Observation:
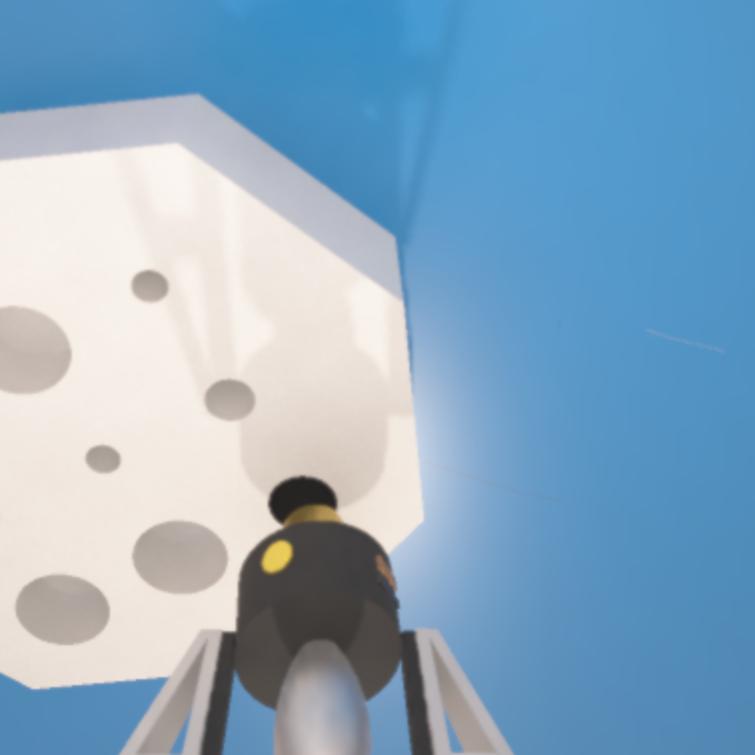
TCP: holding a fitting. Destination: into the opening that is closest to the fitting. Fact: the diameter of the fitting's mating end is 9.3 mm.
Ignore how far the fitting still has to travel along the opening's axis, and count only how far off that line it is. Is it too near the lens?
No
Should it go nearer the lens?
Yes
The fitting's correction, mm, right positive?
-1.7 mm
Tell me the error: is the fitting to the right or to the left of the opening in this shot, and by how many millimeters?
To the right, 1.7 millimeters
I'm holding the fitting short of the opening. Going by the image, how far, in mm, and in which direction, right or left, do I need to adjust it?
1.7 mm, left
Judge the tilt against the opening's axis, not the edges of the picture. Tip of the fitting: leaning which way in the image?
Left
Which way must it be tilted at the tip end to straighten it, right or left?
right
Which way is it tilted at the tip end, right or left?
left
